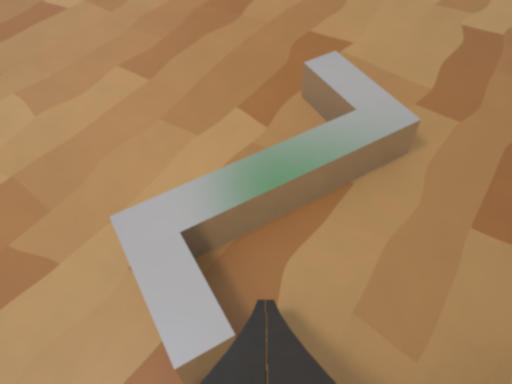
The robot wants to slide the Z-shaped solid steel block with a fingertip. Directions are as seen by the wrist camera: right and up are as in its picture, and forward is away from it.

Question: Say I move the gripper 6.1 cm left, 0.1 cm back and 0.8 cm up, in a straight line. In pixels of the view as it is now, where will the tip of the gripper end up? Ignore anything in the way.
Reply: [113, 293]

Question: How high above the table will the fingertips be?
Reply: 2.2 cm

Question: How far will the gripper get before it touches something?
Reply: About 0.6 cm
